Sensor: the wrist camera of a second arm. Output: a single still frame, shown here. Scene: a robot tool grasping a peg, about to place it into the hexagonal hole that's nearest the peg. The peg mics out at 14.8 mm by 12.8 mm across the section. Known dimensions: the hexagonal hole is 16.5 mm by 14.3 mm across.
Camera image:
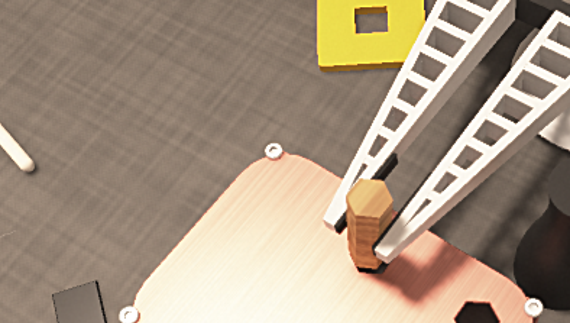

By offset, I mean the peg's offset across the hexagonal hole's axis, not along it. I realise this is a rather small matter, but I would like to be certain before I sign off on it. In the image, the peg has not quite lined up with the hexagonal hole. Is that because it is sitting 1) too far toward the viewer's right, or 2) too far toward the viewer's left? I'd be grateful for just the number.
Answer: 2
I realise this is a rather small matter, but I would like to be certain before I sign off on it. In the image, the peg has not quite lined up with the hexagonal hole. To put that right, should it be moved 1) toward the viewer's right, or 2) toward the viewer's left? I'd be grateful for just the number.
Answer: 1
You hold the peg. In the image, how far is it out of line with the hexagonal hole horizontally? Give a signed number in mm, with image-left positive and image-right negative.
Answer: +1.2 mm
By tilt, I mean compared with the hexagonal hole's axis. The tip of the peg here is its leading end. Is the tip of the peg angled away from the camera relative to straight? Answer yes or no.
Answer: yes
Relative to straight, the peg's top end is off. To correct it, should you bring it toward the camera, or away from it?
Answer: away
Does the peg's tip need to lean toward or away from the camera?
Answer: It needs to lean toward the camera.
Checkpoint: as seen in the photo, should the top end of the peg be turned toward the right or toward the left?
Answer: left
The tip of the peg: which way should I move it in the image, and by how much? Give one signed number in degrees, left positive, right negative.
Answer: -5.7°
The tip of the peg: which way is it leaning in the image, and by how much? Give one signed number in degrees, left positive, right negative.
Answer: 5.7°
